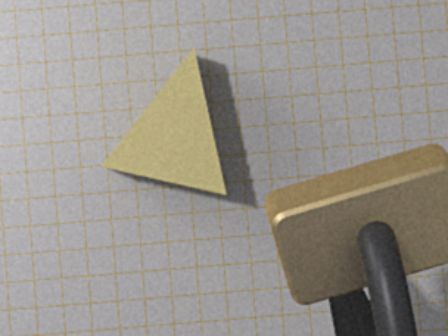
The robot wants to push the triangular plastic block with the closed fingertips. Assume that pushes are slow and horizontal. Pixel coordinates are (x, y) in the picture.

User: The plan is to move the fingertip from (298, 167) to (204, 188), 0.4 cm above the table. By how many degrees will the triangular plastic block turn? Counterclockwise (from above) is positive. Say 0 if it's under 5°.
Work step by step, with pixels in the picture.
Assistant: In the picture, it goes mostly left.
The center of mass is at (175, 137).
The push's line passes below the center of mass.
Pushing left, below the center of mass, turns it clockwise.
Answer: -16
